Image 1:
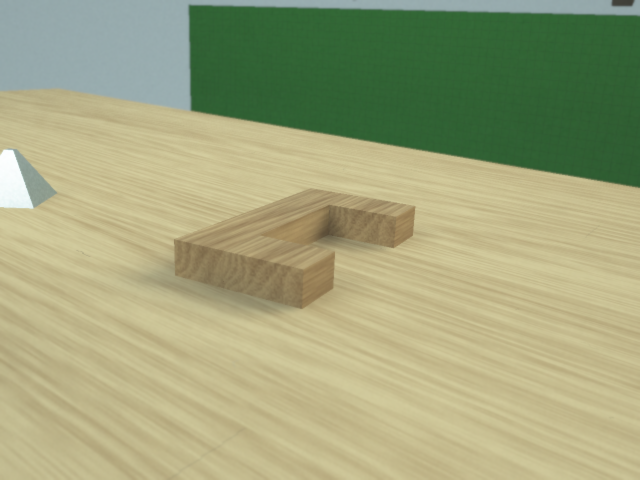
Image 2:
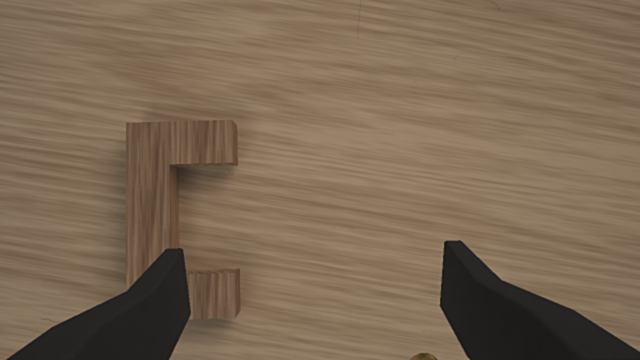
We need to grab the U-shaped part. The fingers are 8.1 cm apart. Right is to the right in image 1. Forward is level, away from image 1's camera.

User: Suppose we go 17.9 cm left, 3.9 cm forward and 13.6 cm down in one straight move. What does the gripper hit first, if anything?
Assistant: The U-shaped part
